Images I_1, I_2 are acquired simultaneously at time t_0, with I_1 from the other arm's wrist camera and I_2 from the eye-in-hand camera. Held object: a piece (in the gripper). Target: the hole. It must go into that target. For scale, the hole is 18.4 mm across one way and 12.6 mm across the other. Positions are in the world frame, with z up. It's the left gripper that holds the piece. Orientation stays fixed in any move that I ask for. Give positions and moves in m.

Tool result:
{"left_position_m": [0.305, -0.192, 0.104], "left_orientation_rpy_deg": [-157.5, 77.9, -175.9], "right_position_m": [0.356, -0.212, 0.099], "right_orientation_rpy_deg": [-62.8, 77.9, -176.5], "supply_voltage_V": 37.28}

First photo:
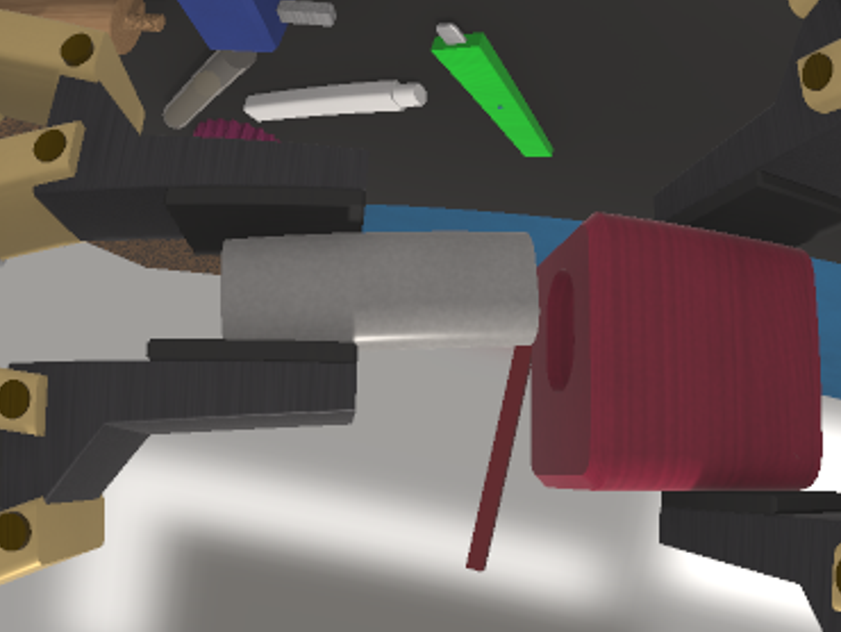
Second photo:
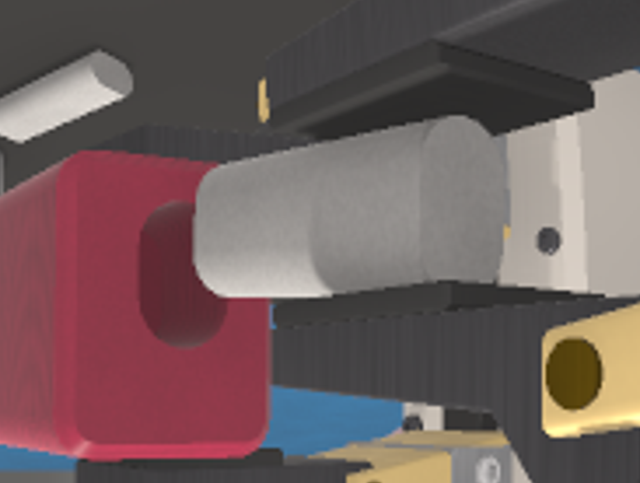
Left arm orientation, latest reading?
[-157.5, 77.9, -175.9]
